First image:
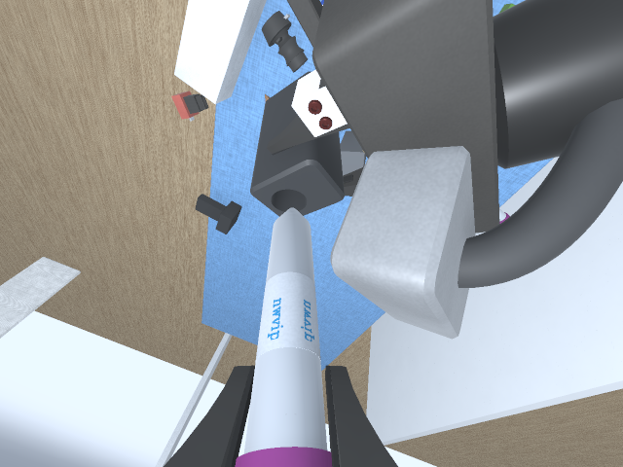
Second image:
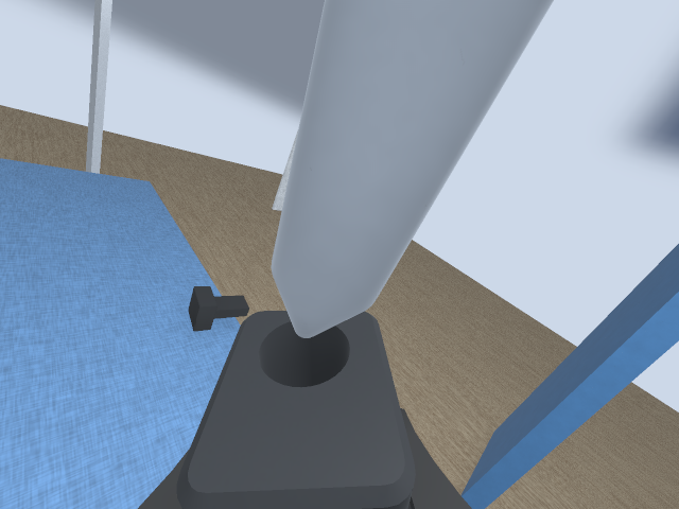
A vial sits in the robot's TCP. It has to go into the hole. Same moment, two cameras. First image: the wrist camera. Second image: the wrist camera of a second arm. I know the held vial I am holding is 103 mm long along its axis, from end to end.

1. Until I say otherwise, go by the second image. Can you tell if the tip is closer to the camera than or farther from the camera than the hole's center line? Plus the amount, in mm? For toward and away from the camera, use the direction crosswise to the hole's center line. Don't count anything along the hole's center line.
3.0 mm closer
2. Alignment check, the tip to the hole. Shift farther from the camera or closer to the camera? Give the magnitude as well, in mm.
3.0 mm farther
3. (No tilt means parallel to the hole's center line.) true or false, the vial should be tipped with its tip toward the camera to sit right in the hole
true
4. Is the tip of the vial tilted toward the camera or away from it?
away
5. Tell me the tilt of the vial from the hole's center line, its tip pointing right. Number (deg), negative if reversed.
-14
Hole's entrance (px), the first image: (289, 201)
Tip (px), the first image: (292, 211)
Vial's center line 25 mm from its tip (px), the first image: (291, 242)
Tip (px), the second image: (305, 328)
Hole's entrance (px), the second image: (305, 348)
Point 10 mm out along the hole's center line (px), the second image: (303, 310)
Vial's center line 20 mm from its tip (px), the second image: (335, 250)
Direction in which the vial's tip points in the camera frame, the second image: [-0.30, 0.74, 0.61]
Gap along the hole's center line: 8.0 mm
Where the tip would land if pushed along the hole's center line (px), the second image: (306, 358)
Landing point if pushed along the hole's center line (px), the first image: (292, 199)
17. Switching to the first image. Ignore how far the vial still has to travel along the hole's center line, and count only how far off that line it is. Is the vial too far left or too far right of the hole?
right
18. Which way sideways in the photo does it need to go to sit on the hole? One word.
left
